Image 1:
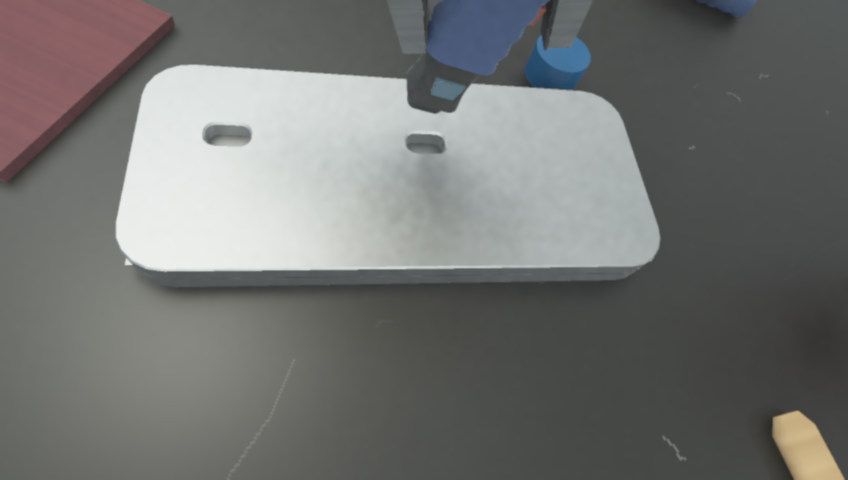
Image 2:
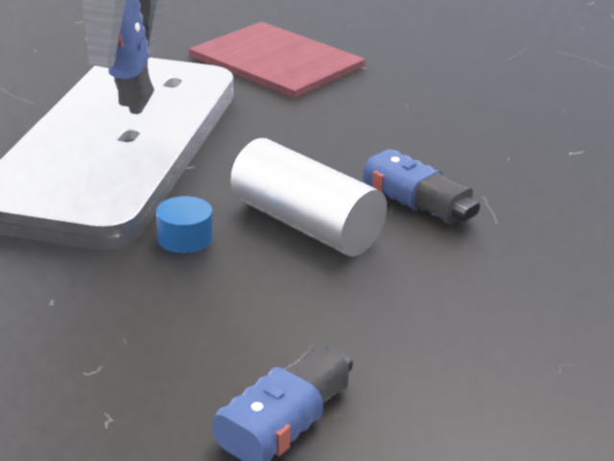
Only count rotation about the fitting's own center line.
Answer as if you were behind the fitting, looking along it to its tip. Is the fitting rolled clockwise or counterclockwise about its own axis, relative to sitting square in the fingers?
counterclockwise
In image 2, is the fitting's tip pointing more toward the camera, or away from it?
away
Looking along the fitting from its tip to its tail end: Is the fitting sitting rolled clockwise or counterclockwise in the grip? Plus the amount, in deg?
3 degrees clockwise
